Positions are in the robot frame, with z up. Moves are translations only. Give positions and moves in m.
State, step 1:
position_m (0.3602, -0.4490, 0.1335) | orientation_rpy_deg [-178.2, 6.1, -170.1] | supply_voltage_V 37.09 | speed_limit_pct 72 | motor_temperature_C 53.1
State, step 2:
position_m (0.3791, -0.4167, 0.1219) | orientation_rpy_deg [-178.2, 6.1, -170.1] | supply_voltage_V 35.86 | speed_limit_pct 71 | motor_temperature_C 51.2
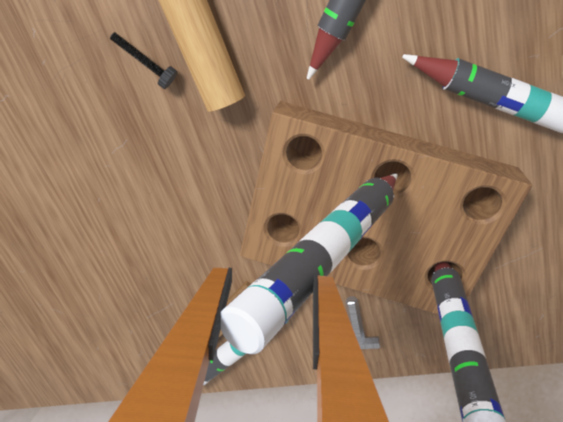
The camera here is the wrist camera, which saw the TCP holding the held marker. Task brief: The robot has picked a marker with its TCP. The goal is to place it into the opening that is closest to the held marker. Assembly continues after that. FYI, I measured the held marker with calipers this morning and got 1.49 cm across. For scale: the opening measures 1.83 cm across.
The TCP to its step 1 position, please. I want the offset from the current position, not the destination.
(-0.0189, -0.0323, 0.0116)
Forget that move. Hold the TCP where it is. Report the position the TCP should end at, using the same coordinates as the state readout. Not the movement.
(0.3791, -0.4167, 0.1219)
